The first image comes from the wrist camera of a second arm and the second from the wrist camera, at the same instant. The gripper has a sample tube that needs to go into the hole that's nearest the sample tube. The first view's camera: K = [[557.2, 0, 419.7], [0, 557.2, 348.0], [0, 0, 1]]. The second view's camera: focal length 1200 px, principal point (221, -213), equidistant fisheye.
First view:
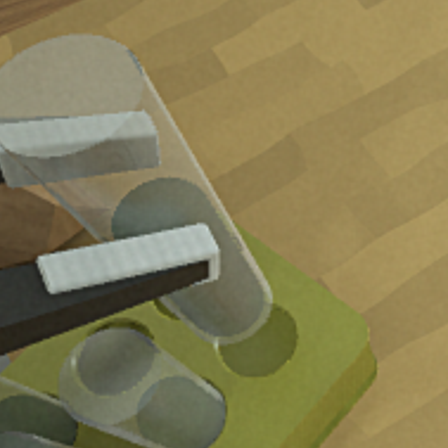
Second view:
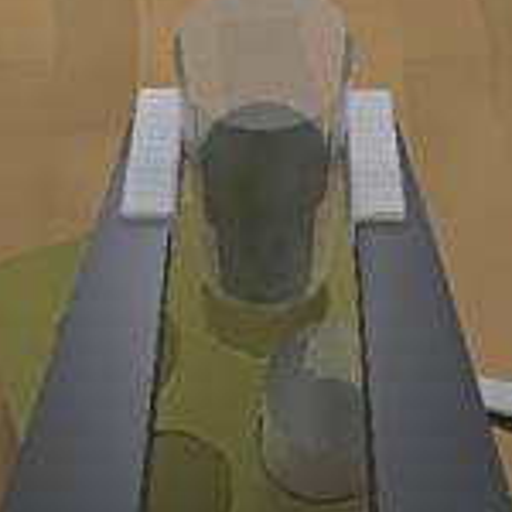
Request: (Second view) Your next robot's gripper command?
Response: It's lined up and straight, so guide it straight in.
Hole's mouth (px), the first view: (256, 339)
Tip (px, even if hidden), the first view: (230, 305)
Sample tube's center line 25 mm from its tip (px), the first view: (187, 251)
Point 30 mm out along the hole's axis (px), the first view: (216, 289)
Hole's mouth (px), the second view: (265, 299)
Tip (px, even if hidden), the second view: (264, 257)
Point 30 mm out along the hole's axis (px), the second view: (266, 236)
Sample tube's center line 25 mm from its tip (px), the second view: (264, 193)
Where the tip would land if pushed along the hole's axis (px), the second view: (264, 299)
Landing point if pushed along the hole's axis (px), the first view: (256, 338)
